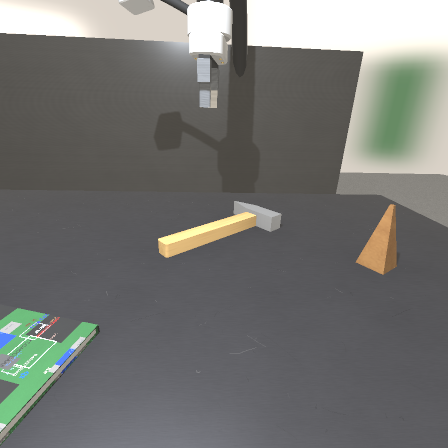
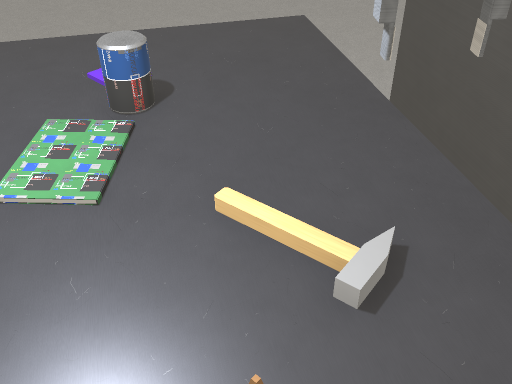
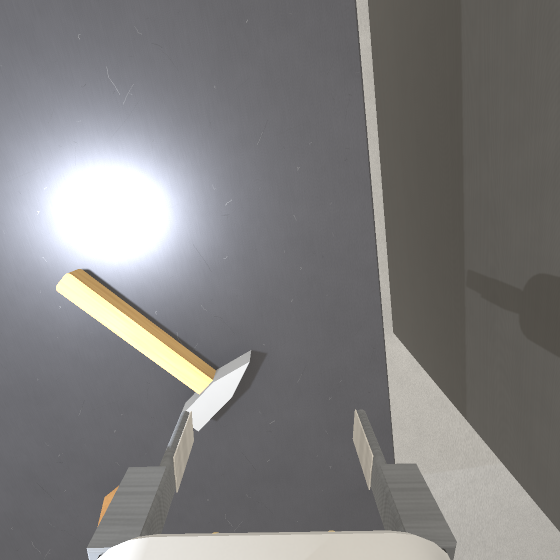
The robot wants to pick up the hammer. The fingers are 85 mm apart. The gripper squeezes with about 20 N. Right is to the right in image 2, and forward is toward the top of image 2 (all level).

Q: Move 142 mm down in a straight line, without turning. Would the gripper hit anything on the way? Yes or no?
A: No
